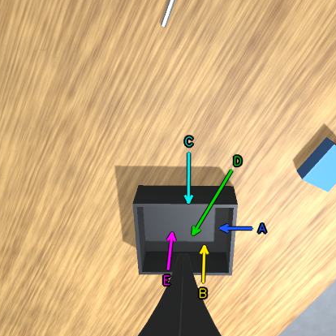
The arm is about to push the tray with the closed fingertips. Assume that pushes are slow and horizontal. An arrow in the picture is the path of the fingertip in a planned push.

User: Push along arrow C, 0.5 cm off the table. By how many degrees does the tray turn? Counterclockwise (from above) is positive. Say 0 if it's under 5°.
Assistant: 0
